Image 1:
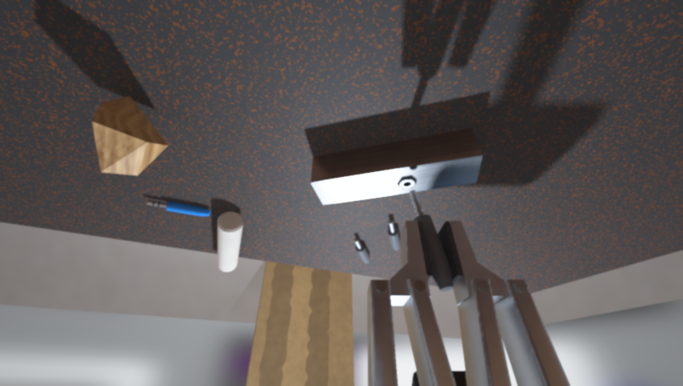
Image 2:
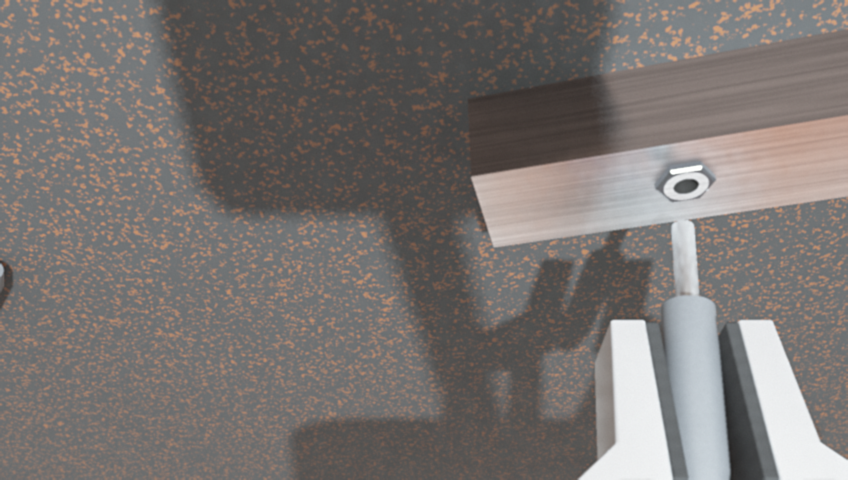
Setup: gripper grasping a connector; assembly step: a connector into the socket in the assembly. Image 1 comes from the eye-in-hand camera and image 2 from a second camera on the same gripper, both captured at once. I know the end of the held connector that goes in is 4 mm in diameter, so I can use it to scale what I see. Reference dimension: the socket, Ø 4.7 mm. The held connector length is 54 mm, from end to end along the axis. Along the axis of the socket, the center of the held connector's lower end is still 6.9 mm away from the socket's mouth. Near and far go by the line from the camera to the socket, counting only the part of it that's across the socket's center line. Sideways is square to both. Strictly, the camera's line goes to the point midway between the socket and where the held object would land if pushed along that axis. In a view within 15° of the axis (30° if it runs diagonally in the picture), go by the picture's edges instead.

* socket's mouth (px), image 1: (407, 184)
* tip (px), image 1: (412, 191)
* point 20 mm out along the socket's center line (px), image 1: (412, 214)
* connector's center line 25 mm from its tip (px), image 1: (426, 231)
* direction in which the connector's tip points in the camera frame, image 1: [-0.13, -0.79, 0.60]
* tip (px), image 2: (682, 224)
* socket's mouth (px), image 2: (686, 186)
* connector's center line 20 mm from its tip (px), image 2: (688, 318)
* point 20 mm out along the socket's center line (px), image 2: (708, 276)
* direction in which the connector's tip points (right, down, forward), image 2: [0.13, -0.82, 0.56]
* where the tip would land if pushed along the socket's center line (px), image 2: (675, 195)
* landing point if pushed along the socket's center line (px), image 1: (410, 181)
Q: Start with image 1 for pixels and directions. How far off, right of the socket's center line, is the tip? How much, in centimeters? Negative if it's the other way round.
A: 0.20
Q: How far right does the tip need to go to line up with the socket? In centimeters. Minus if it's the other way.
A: -0.20
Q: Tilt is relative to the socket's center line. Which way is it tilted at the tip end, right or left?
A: left
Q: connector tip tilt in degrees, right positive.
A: -7
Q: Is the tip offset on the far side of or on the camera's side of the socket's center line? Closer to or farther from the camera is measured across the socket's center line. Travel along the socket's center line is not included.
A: camera's side
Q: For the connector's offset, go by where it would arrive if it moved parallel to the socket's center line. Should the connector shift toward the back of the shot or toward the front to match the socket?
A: Toward the back
